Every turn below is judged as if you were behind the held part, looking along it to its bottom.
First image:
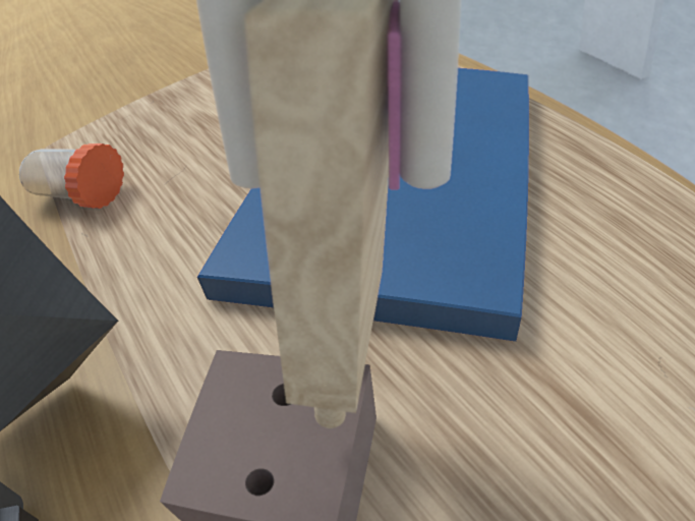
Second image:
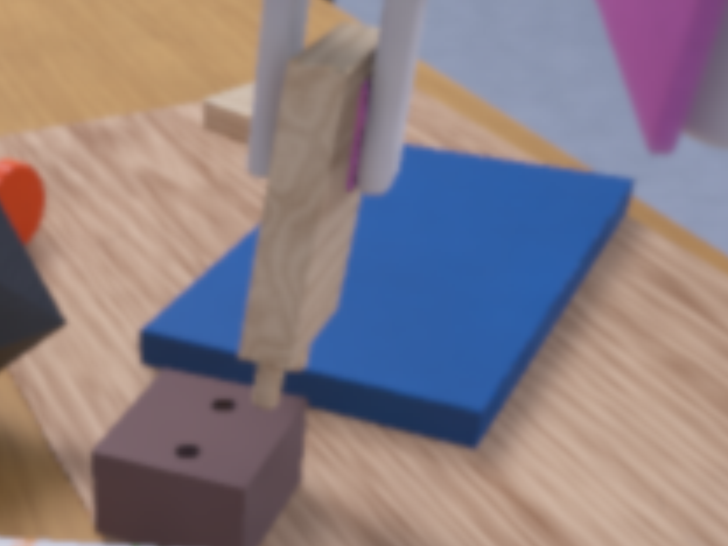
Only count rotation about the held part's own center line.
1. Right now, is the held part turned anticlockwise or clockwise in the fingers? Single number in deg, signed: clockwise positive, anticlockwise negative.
4
